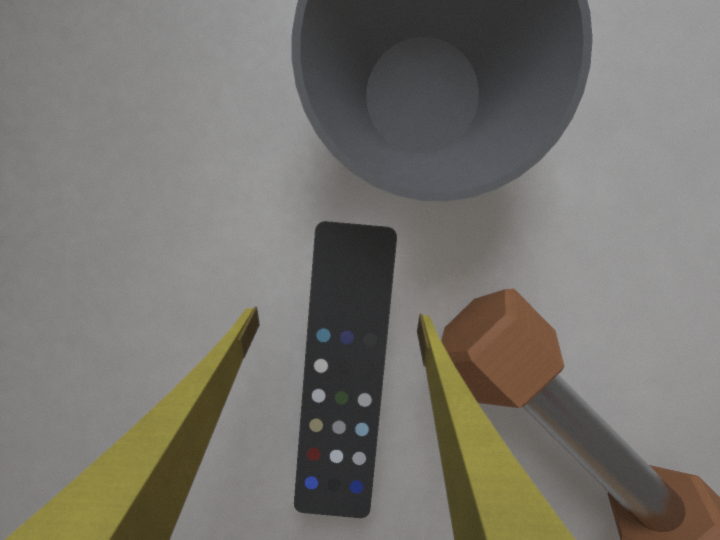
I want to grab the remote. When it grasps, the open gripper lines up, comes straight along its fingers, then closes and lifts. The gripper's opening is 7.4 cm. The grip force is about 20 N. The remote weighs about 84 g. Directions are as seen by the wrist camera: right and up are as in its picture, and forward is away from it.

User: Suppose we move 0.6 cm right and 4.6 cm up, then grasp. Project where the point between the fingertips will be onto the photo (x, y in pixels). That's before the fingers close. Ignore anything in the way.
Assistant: (351, 219)

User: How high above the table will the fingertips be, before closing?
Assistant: 2.7 cm

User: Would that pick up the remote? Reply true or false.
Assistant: false

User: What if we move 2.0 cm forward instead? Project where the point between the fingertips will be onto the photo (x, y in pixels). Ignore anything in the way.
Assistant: (340, 313)
